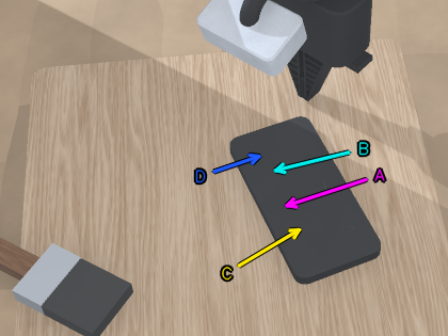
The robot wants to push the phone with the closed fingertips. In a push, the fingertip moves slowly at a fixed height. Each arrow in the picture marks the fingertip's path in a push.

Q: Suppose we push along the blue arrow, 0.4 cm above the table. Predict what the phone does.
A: It slides, and turns clockwise by about 15° (seen from above).

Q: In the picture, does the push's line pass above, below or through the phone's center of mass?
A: Above it

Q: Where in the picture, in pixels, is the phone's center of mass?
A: (302, 195)

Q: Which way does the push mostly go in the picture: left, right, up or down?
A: right

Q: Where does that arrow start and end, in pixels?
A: From (214, 171) to (259, 156)
